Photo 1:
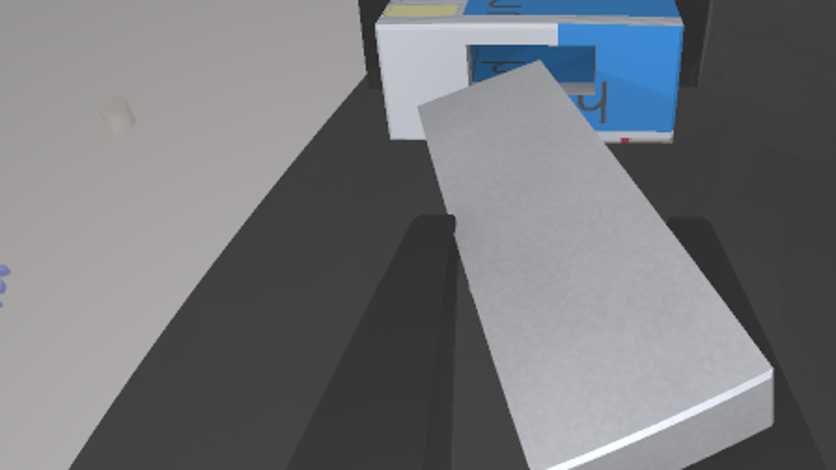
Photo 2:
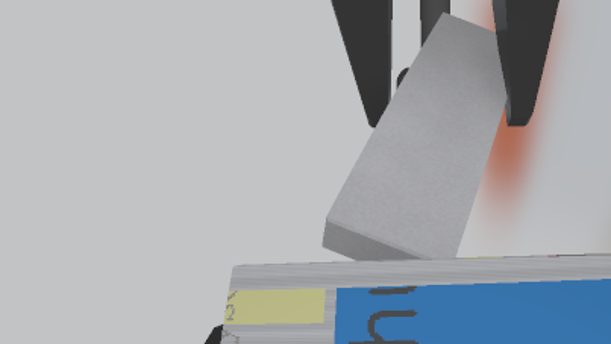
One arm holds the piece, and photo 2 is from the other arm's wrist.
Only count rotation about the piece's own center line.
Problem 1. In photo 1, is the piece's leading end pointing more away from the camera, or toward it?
away
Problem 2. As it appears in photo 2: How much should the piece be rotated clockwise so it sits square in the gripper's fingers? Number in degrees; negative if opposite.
-14.9
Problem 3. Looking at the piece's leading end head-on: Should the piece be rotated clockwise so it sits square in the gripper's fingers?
no
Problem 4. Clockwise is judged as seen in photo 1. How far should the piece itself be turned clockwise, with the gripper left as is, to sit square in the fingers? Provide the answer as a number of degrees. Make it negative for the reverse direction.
14.9
